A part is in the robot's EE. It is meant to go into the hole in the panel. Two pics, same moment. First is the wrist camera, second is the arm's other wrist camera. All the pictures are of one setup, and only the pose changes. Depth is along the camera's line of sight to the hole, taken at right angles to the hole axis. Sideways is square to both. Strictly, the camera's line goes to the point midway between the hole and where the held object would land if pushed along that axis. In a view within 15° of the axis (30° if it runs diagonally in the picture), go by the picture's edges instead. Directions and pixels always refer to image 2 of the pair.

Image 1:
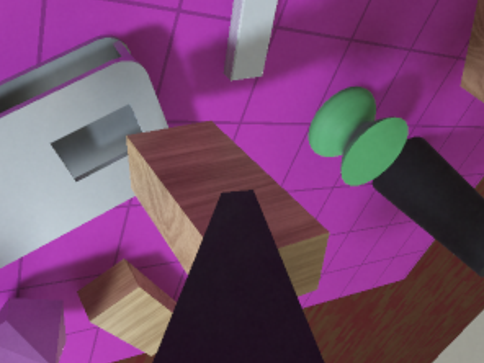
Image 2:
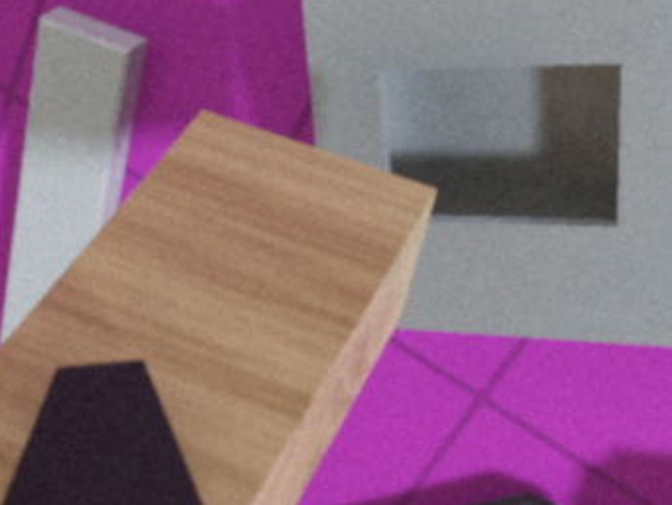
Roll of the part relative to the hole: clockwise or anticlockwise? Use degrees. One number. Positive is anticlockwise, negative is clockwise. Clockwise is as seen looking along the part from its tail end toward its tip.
-20
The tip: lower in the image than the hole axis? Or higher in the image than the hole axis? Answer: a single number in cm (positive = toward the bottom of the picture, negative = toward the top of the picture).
+0.45
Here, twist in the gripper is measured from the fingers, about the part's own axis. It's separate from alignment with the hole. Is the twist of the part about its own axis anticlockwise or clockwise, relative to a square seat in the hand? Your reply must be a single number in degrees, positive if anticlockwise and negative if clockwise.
-11

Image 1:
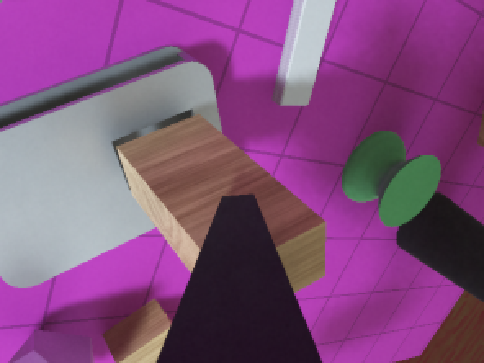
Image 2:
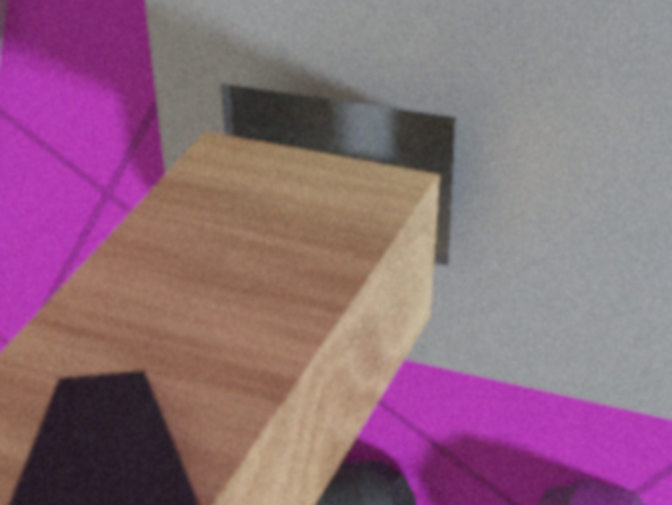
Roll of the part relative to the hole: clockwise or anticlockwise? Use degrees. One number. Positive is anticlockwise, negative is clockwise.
-1
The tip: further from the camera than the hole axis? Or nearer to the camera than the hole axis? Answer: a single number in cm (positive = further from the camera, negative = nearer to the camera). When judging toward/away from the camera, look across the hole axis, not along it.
+0.15
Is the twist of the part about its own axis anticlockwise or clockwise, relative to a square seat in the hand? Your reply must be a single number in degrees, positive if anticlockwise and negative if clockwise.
0

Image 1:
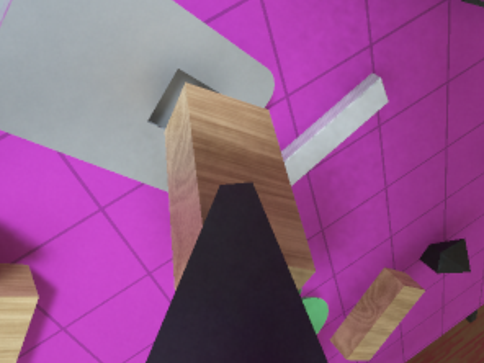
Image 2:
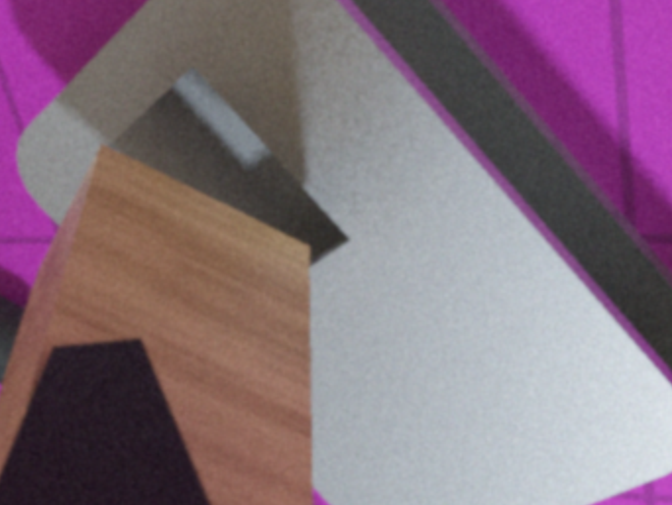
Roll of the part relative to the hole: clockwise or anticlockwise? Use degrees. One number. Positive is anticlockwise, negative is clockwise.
+16
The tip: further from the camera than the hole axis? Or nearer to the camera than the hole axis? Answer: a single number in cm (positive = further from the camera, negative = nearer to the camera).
+0.32
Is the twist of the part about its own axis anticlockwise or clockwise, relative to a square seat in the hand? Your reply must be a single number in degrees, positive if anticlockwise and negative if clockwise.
-31
